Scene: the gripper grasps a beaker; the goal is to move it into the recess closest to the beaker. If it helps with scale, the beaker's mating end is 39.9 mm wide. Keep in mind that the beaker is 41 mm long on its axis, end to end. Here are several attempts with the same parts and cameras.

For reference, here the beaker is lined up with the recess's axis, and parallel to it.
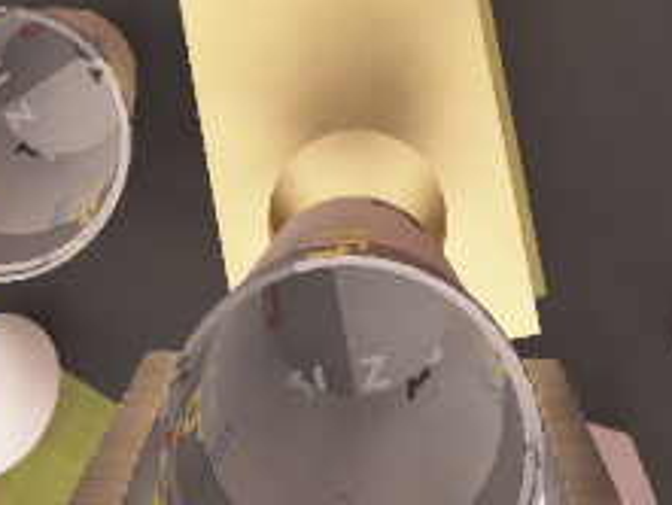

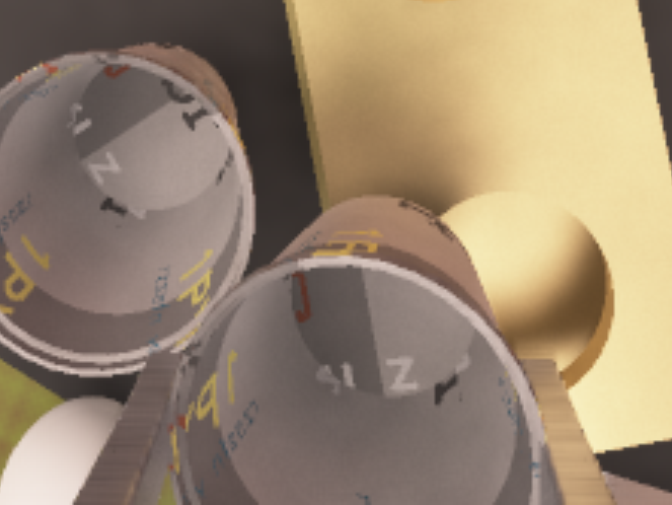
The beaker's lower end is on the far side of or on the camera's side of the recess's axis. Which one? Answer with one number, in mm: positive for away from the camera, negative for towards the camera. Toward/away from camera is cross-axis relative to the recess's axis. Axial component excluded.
-5.6
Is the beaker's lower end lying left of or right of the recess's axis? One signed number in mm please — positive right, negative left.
-25.5
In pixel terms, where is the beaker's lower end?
(383, 296)
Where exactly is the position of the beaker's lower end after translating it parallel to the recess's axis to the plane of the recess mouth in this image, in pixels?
(382, 288)

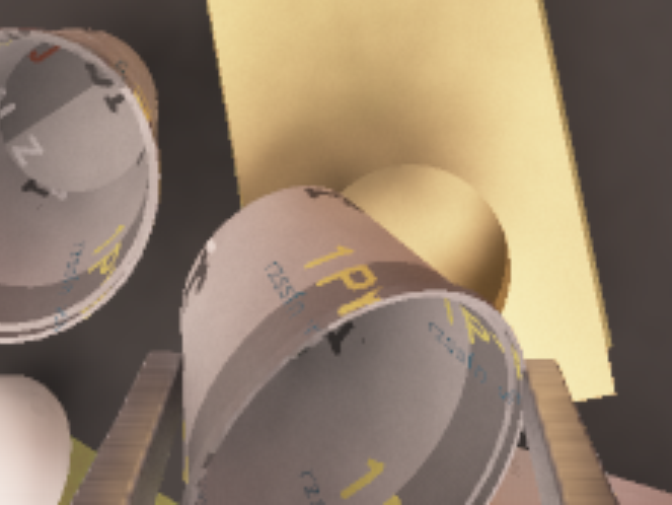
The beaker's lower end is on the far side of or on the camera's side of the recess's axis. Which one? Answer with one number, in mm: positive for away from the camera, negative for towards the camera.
-3.3
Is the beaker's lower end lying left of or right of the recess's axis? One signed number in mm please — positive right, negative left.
-26.9
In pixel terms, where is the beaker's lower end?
(280, 279)
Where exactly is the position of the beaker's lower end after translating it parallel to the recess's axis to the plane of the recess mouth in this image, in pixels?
(285, 249)

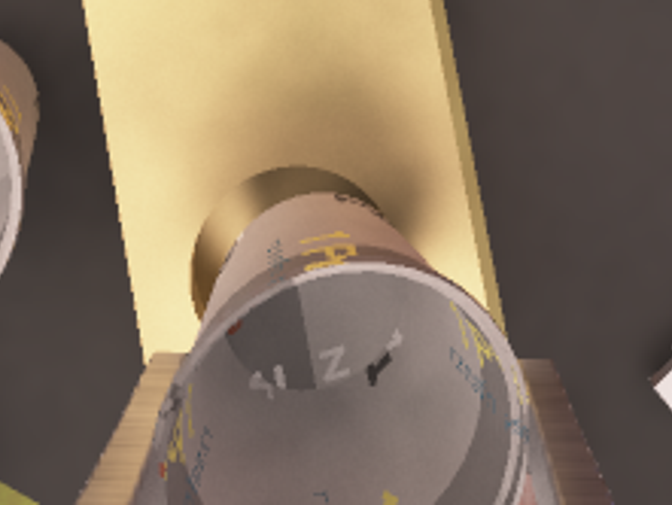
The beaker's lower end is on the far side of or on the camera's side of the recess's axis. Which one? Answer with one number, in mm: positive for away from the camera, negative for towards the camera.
2.3
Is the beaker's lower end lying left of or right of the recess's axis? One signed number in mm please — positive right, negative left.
4.1
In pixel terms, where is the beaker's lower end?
(314, 291)
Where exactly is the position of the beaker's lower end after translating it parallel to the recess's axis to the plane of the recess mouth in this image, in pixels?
(314, 284)

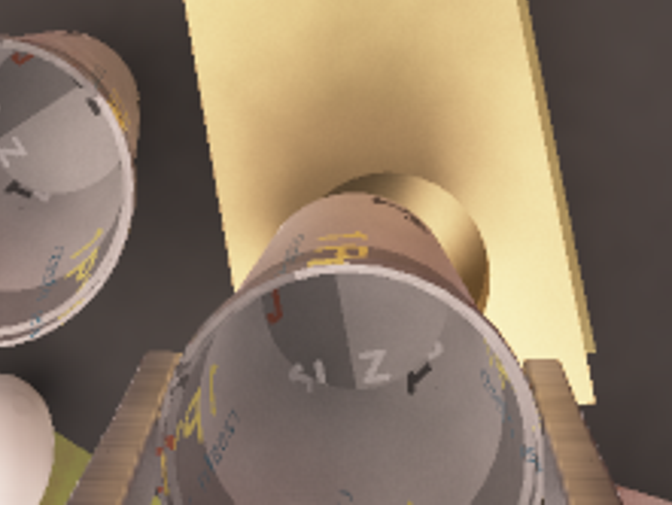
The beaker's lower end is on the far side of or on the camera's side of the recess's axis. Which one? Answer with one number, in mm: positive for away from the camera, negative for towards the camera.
-1.2
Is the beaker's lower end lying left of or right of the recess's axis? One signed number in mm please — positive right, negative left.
-7.0
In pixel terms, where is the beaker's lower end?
(355, 291)
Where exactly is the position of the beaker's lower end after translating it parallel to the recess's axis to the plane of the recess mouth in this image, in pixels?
(355, 270)

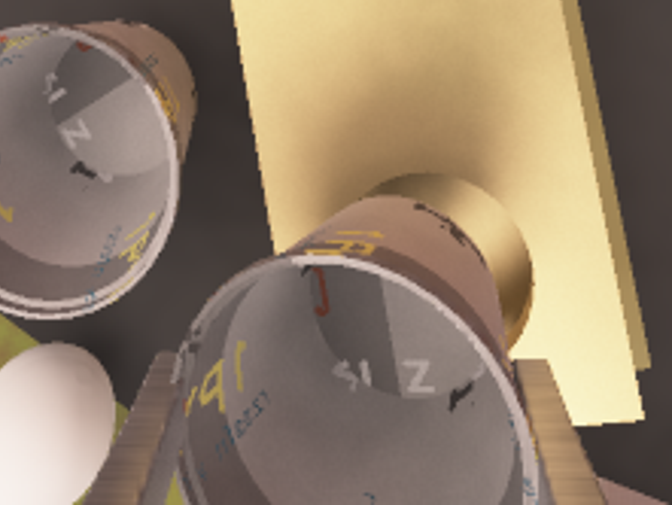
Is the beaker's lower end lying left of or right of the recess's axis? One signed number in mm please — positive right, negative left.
-5.8
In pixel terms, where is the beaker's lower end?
(400, 297)
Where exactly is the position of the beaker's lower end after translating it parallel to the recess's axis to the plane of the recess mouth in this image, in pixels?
(403, 271)

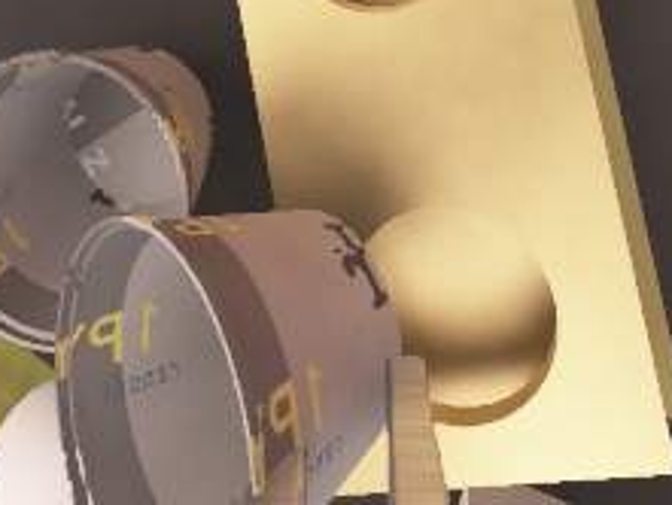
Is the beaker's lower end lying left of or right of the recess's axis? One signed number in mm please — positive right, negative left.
-23.3
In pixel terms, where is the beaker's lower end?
(326, 322)
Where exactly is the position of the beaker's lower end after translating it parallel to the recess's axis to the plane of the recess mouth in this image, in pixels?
(339, 286)

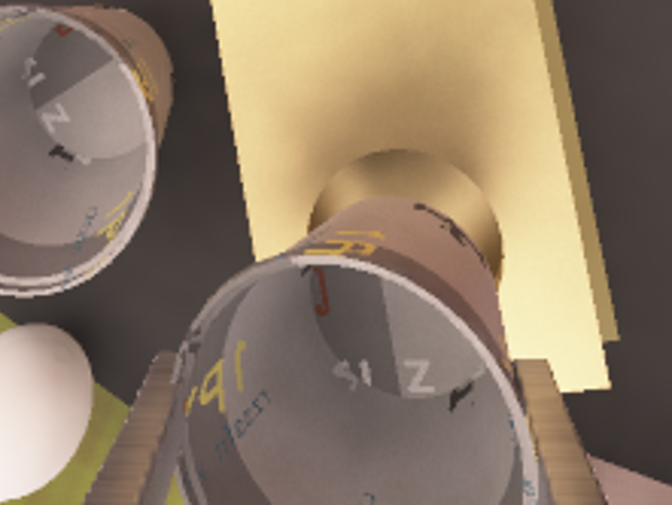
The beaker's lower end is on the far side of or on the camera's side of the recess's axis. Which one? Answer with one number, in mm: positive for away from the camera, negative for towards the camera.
2.7
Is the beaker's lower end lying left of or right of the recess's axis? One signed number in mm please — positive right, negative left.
0.4
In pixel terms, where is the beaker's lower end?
(400, 297)
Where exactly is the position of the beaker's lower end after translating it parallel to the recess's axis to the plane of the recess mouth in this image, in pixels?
(403, 263)
